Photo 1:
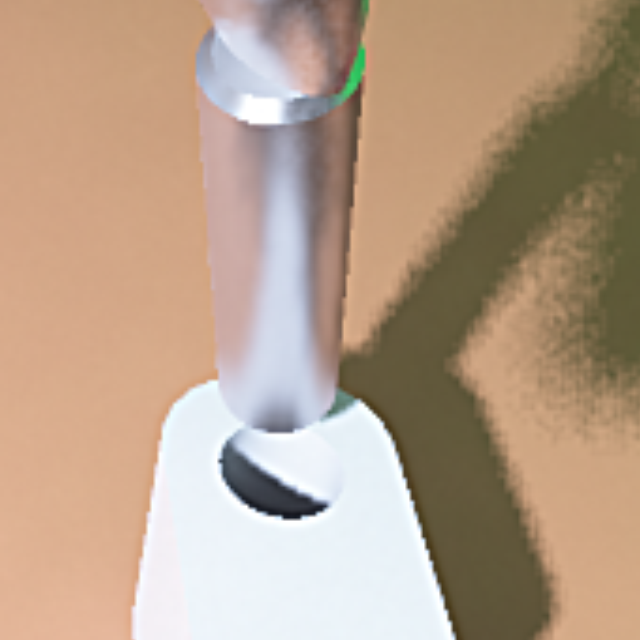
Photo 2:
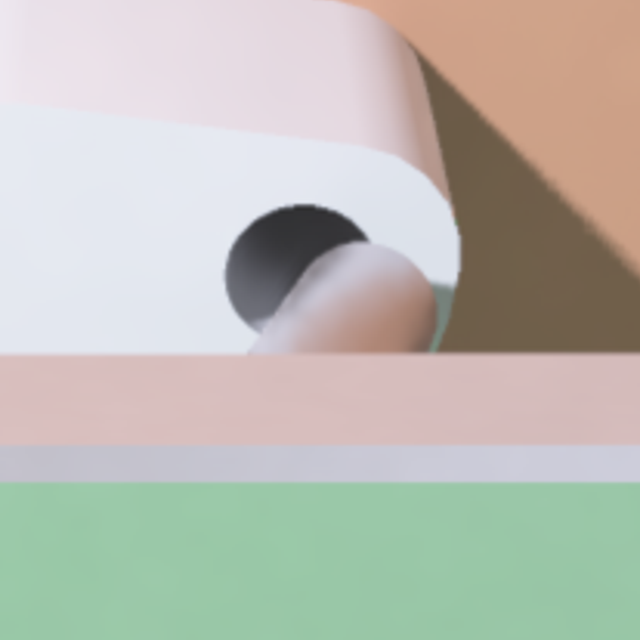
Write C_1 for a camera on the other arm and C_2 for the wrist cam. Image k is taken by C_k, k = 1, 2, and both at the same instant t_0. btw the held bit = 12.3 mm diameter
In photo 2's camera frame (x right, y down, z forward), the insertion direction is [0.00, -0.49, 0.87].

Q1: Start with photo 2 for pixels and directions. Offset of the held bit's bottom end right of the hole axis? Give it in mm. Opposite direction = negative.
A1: 5.0
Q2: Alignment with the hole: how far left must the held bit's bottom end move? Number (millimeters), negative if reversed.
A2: 5.0
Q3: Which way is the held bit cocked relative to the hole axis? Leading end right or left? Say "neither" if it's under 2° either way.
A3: right
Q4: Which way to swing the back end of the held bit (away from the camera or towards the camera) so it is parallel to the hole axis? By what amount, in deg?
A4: 15° away
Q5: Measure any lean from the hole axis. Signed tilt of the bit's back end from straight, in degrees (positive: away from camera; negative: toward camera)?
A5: -15°
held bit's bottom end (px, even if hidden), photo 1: [277, 386]
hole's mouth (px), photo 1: [281, 468]
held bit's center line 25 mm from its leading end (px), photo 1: [278, 254]
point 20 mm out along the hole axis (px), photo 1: [316, 337]
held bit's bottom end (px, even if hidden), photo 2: [366, 312]
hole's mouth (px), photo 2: [301, 275]
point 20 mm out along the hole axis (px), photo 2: [312, 379]
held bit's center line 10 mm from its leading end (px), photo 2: [350, 337]
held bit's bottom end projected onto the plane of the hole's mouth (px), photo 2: [360, 274]
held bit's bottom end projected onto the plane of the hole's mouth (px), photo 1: [266, 432]
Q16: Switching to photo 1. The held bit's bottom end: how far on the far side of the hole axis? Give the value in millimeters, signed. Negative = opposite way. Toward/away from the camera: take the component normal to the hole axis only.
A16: 4.4
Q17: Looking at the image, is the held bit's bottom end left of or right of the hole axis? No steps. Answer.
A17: left
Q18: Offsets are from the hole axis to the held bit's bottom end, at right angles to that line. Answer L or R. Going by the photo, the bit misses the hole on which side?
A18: L
